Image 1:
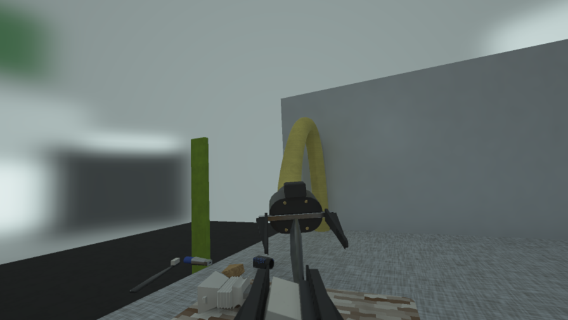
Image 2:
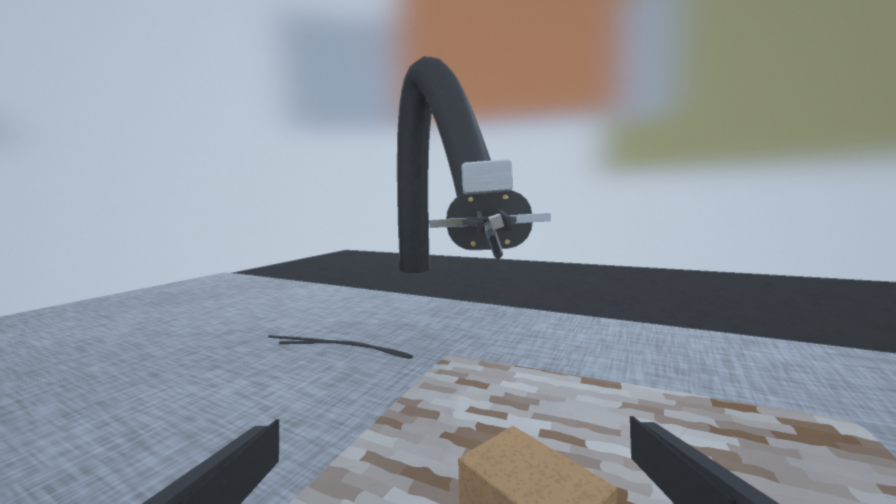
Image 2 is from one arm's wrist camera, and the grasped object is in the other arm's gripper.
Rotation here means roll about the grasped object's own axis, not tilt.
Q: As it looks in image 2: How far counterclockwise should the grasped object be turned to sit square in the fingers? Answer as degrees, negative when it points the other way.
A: -16
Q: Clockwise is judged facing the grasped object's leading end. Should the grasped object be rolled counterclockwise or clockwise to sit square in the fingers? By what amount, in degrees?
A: 16° clockwise
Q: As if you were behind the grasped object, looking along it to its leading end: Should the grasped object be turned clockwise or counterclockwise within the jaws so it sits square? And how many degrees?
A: 16° counterclockwise
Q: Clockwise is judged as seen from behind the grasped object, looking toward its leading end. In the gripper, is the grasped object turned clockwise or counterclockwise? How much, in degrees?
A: 16° clockwise
